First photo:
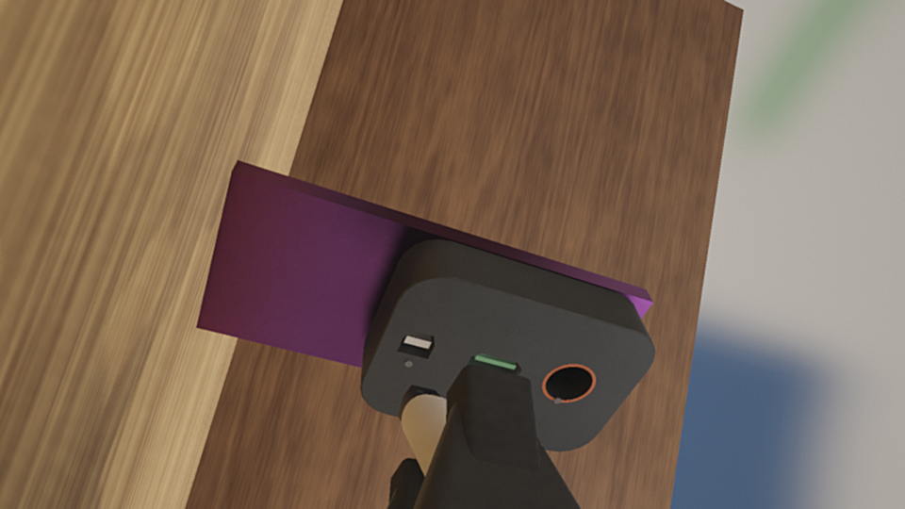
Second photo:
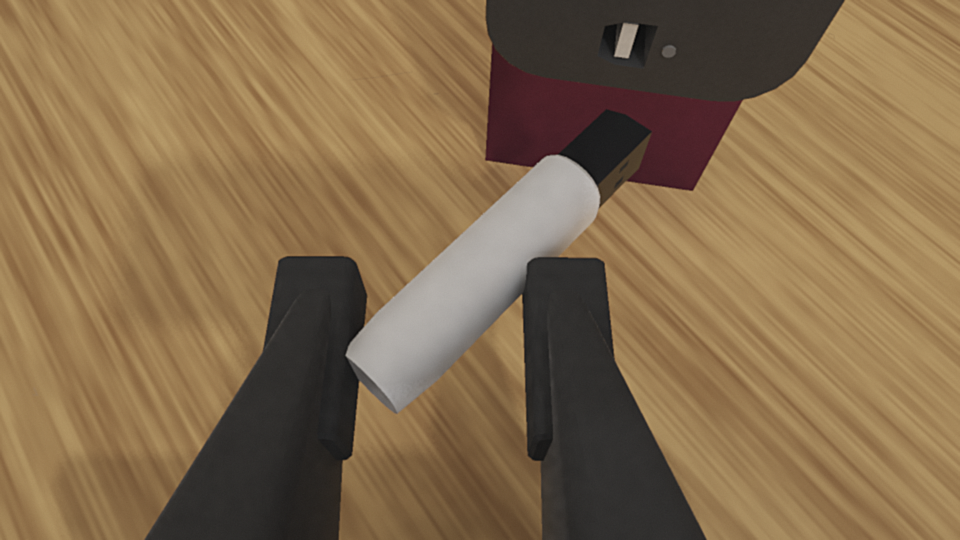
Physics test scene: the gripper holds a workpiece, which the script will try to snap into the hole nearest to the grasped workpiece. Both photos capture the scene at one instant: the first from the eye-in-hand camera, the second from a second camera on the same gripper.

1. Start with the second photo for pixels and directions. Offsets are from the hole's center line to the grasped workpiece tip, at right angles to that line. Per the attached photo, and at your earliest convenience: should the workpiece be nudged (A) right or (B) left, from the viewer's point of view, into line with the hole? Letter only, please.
B
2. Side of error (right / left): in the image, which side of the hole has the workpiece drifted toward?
Right
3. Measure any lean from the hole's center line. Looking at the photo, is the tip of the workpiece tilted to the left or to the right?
To the right.
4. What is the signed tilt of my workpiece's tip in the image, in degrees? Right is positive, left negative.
33°
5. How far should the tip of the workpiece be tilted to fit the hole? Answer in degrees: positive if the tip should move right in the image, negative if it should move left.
-33°
